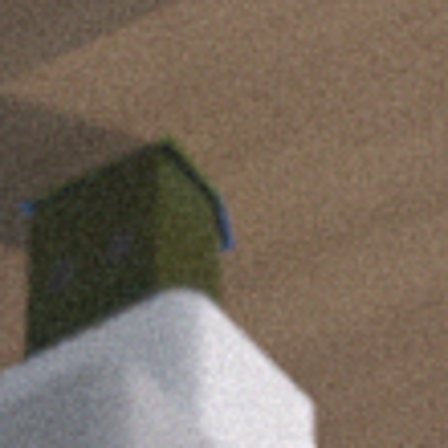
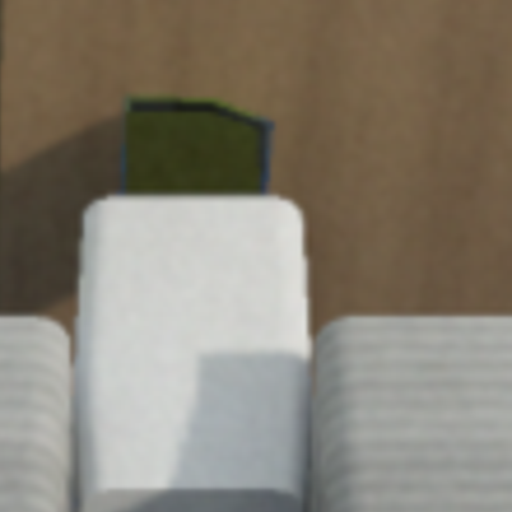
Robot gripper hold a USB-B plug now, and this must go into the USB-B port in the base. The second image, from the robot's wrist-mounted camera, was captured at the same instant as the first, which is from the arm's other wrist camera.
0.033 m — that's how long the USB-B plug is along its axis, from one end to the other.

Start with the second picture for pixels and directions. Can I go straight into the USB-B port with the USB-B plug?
Not yet. Turn the USB-B plug 3 degrees clockwise, as seen from its back end. Then push it straight in.
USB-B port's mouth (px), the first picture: (139, 220)
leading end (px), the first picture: (135, 221)
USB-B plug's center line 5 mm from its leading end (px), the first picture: (134, 294)
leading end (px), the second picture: (192, 166)
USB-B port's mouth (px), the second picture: (195, 163)
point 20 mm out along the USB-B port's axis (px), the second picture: (196, 400)
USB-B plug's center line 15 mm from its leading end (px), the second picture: (192, 338)
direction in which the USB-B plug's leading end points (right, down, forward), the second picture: [0.00, -0.54, 0.84]
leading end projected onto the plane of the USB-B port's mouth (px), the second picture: (192, 165)
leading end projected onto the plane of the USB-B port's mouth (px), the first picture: (135, 219)
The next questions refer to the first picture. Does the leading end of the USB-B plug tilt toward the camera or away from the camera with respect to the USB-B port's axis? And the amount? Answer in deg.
0 degrees
